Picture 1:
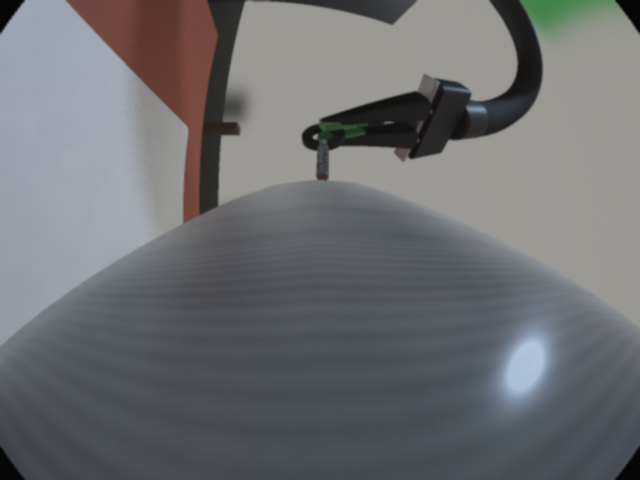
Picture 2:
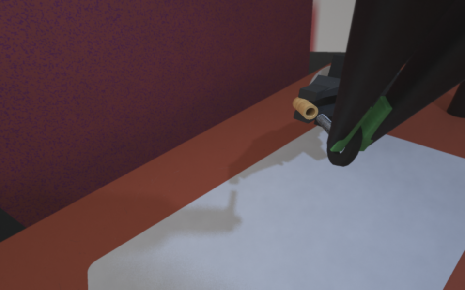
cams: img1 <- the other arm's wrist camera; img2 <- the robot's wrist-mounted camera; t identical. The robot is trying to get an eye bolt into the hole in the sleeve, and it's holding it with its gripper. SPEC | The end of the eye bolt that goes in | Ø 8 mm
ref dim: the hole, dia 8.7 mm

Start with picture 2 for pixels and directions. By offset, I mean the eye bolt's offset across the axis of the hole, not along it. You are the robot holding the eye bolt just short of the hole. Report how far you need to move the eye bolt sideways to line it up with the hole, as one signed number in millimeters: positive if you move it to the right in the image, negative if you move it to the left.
-1.5 mm
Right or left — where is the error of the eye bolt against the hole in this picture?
Right
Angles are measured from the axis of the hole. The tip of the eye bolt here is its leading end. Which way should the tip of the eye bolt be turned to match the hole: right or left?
Left
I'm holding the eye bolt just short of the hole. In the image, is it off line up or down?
up
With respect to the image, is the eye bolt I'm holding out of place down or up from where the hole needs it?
up
